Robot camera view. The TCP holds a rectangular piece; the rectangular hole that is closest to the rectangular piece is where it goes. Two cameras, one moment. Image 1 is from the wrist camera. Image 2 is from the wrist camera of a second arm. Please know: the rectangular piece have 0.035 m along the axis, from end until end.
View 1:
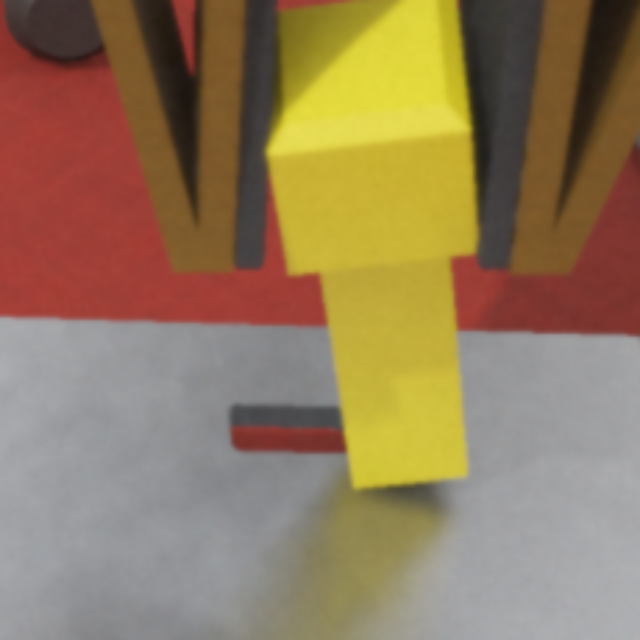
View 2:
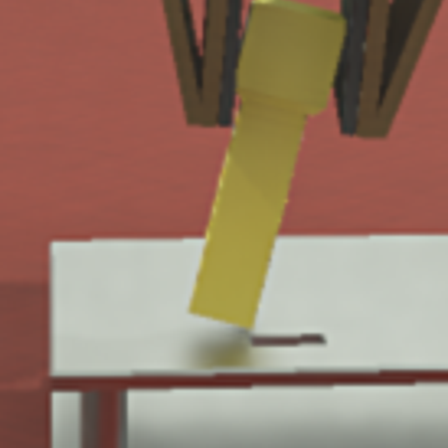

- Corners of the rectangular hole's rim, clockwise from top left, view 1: (227, 403), (350, 407), (358, 454), (232, 451)
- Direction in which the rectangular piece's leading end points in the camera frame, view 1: [0.18, 0.52, 0.83]
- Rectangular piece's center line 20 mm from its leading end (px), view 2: (265, 138)
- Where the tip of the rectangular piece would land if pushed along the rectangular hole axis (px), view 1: (405, 474)
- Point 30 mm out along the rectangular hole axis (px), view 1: (366, 32)
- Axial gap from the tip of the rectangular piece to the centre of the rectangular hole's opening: 1.3 mm
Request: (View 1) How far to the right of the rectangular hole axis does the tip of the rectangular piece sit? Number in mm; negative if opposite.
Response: 7.7
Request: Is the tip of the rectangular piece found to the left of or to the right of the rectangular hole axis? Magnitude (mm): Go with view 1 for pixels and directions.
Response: 7.7 mm right
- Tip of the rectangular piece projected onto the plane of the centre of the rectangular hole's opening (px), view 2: (220, 331)
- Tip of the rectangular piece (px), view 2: (220, 319)
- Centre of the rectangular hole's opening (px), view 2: (288, 340)
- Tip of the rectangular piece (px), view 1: (409, 460)
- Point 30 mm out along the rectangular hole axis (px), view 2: (288, 59)
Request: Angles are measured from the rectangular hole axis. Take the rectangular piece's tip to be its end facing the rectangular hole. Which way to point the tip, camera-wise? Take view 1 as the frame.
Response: Toward the camera.
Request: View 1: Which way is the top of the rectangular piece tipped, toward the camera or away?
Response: toward
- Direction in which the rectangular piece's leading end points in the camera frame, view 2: [-0.24, 0.97, 0.03]
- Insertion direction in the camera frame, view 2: [0.01, 0.98, 0.18]
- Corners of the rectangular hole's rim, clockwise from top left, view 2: (248, 335), (323, 333), (328, 345), (251, 346)
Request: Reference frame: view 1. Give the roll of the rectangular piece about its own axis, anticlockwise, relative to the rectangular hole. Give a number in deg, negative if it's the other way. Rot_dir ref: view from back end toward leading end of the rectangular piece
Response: -3
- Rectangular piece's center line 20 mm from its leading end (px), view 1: (384, 250)
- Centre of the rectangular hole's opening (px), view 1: (292, 428)
